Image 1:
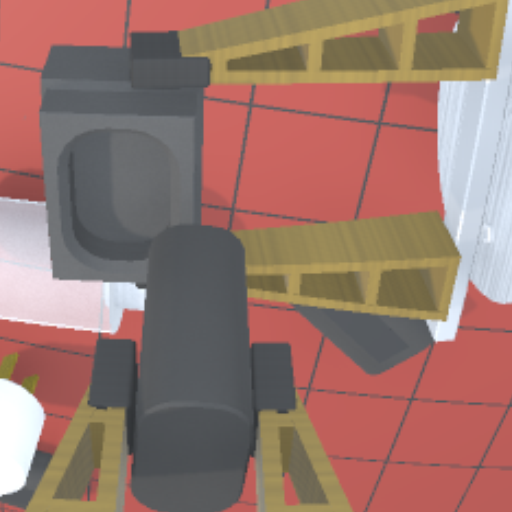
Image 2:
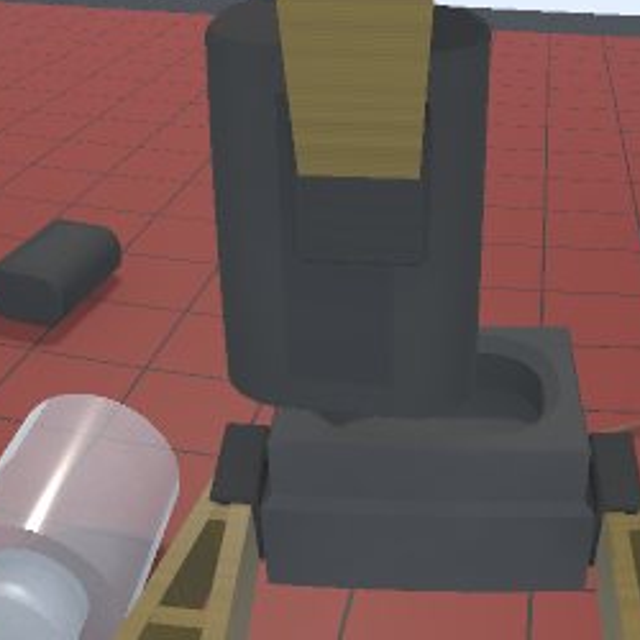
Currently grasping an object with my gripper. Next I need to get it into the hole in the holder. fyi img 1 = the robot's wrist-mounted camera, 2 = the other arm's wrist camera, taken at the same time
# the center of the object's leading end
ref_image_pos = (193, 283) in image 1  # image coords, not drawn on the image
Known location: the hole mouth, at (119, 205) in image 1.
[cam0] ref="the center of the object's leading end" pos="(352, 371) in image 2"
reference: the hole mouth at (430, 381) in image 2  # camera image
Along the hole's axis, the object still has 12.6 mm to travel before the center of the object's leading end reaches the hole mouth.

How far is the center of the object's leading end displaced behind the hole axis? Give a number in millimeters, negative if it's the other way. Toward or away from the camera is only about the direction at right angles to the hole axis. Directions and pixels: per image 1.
8.6
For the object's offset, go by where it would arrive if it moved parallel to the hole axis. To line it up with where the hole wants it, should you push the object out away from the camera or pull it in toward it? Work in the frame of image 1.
Pull in
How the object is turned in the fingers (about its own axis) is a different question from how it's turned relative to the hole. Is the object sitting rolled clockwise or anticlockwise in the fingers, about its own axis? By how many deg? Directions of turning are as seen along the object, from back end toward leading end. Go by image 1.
Clockwise, 4°
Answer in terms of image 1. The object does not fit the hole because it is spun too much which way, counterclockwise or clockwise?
clockwise
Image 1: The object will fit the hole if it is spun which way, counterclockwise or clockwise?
counterclockwise
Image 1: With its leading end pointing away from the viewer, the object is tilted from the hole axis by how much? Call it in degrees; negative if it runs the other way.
0
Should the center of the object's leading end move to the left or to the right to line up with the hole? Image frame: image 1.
Left
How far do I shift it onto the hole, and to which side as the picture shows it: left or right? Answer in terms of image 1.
16.0 mm to the left
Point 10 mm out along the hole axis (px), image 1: (115, 235)
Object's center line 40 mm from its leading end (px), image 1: (190, 438)
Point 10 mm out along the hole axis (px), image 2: (431, 324)
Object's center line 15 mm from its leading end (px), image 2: (350, 270)
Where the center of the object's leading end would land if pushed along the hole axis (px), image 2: (354, 446)
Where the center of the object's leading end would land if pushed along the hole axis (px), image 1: (194, 244)
